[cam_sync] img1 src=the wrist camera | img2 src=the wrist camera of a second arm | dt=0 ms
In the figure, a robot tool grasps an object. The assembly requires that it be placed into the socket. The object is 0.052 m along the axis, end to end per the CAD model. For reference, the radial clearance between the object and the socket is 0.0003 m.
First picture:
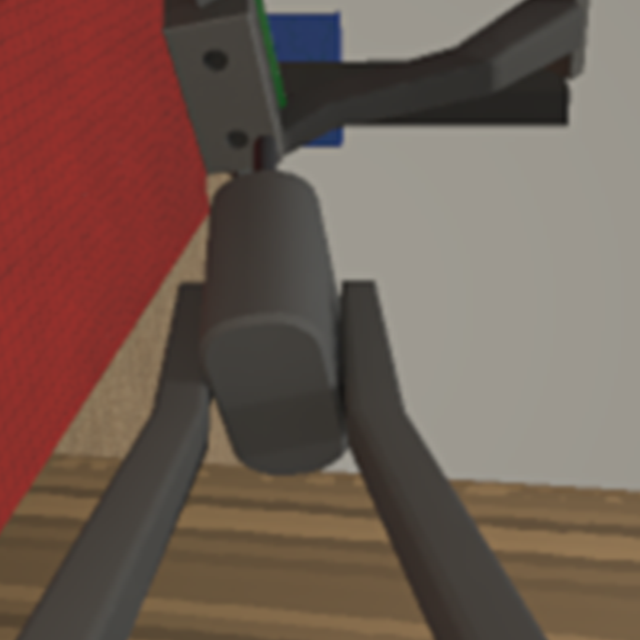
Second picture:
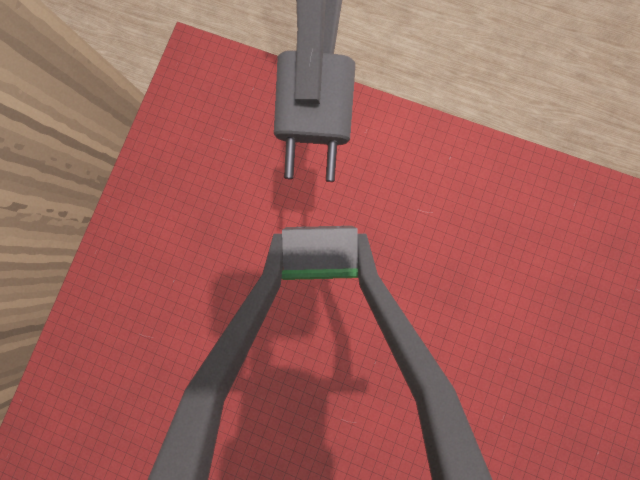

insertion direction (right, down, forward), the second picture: [0.02, 0.99, 0.12]
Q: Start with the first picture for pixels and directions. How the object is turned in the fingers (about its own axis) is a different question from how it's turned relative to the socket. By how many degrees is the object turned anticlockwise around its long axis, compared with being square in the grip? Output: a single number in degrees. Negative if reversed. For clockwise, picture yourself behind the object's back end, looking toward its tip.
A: +11
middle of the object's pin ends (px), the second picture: (309, 180)
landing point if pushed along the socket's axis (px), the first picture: (269, 112)
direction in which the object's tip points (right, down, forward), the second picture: [-0.07, 0.99, 0.08]
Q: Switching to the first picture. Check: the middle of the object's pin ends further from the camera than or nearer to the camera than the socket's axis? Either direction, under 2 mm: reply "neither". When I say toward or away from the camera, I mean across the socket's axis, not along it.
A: further
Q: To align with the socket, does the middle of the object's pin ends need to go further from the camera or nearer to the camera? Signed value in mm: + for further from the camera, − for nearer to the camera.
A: -3.1
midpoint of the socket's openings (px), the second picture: (319, 227)
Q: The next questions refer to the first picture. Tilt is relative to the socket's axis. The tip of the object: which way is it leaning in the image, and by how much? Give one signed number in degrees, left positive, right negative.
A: -3°
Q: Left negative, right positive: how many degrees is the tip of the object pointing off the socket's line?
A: 3°
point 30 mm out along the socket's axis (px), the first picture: (229, 205)
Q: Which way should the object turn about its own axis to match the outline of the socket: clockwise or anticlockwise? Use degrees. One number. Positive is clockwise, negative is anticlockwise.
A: 0
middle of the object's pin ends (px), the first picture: (275, 187)
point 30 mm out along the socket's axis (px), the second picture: (318, 165)
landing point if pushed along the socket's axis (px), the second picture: (310, 228)
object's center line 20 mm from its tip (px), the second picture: (312, 135)
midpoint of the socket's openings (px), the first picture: (226, 101)
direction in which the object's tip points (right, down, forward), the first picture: [0.00, -0.68, 0.73]
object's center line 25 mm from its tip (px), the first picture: (276, 278)
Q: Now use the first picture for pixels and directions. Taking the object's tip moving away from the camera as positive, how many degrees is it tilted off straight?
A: 5°
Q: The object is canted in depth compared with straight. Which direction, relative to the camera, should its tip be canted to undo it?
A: Toward the camera
